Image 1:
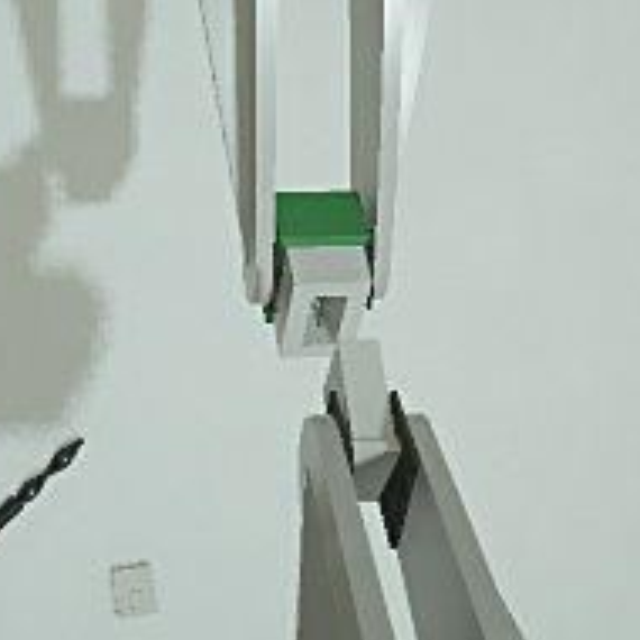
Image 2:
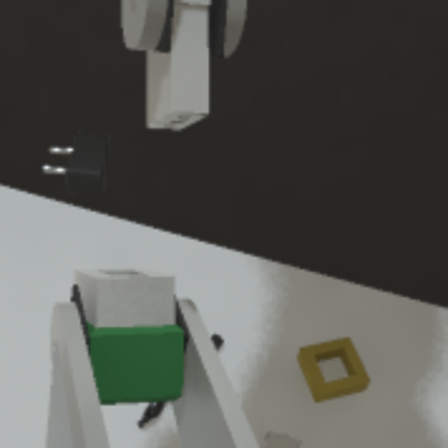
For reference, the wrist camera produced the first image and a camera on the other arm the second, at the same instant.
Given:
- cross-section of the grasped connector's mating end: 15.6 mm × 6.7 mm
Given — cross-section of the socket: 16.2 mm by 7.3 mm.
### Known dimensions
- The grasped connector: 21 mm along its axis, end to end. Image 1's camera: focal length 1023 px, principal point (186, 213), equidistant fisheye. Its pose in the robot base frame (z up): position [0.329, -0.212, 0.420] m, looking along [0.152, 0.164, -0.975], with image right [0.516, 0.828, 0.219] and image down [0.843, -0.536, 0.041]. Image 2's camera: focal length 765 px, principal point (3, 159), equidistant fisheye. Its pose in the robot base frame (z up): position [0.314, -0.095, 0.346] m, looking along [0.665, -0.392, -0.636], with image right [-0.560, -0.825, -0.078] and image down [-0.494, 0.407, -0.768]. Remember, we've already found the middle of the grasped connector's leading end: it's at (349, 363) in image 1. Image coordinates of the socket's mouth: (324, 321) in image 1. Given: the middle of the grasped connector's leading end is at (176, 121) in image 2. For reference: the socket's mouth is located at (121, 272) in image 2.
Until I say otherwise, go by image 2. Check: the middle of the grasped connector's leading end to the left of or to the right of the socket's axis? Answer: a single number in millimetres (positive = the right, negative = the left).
10.9
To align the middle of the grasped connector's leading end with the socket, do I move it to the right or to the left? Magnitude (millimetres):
Left, 10.9 mm
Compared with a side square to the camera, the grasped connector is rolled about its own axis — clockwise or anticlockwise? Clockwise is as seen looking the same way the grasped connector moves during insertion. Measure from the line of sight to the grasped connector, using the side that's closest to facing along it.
Anticlockwise
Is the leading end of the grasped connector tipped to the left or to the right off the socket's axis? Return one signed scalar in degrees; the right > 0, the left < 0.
-2
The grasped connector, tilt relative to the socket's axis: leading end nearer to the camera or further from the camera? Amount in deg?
Nearer, 3°
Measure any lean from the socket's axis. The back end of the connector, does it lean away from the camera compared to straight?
Yes
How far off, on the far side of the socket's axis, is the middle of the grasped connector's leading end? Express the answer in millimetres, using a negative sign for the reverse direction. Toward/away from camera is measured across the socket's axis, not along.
-23.2
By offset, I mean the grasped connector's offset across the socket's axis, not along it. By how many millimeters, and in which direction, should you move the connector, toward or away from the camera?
23.2 mm away from the camera
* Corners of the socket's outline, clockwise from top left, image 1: (312, 297), (348, 295), (335, 344), (301, 346)
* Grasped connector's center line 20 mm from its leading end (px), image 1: (365, 471)
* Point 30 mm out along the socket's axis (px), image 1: (350, 449)
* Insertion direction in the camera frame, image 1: [-0.08, -0.72, 0.69]
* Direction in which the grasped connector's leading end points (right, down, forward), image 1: [-0.04, -0.75, 0.66]
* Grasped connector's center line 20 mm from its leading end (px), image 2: (175, 14)
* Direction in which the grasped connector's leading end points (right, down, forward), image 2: [-0.04, 0.99, -0.12]
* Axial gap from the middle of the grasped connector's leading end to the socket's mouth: 28.2 mm
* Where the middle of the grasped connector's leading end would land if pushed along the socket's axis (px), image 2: (178, 281)
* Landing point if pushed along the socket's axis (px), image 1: (321, 238)
